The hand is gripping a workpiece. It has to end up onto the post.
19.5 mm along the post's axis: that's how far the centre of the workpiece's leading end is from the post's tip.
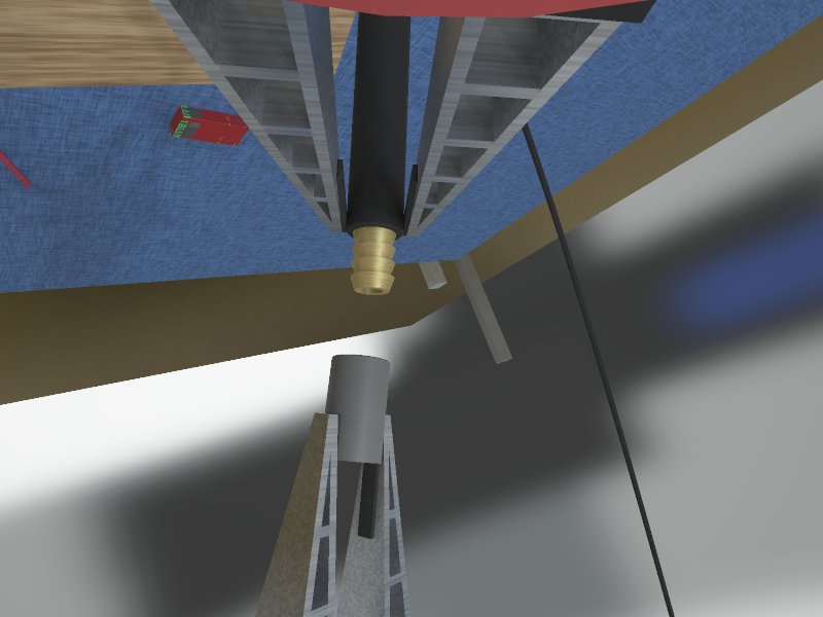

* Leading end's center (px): [361, 360]
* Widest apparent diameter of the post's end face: 35 px
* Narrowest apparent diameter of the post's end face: 8 px
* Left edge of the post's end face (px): [354, 290]
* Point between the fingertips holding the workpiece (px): [355, 414]
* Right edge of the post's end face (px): [389, 291]
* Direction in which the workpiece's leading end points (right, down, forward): [0.09, -0.96, 0.28]
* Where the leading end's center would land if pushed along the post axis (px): [364, 293]

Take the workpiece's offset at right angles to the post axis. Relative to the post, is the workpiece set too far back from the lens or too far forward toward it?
Too far back from the lens, 4 mm.

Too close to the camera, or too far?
Too far.

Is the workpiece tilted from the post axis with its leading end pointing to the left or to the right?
Right

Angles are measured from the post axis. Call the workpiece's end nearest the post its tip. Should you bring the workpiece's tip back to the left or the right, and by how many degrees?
The left, 3.3°

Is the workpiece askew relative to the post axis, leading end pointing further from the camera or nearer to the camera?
Further

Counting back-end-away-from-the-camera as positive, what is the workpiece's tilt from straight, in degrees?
-4.6 degrees
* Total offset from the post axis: 4 mm
